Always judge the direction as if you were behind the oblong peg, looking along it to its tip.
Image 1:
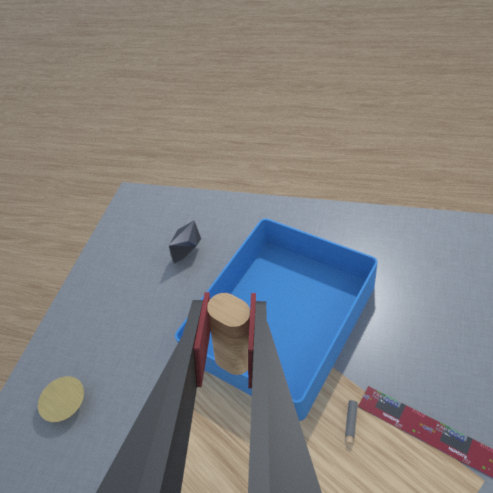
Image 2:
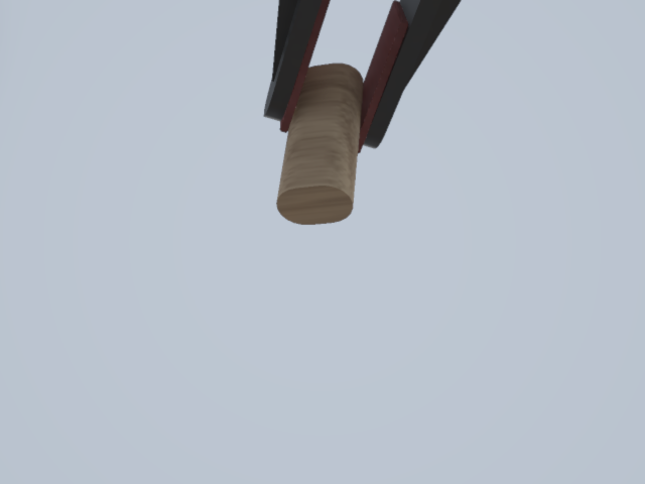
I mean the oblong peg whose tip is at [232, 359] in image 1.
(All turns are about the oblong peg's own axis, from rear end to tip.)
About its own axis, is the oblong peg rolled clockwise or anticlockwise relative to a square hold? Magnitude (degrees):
31° clockwise
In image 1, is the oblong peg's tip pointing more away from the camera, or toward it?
Away
